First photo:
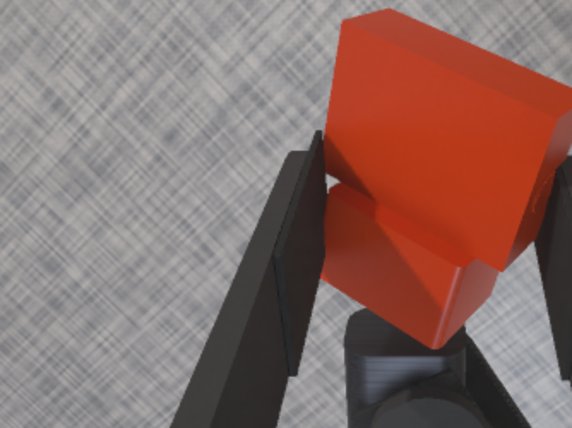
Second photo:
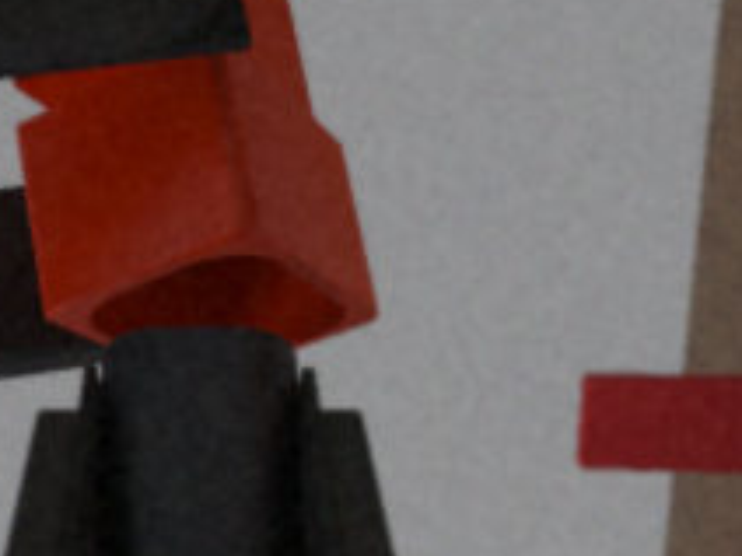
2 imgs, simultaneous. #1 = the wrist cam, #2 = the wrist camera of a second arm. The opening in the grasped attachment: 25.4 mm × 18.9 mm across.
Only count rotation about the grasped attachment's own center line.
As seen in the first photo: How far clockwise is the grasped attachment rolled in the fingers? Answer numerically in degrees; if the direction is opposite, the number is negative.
+32

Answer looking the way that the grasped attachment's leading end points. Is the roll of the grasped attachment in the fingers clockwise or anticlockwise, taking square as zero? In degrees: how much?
32° clockwise

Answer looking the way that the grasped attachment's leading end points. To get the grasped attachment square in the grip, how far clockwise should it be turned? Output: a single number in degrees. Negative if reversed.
-32
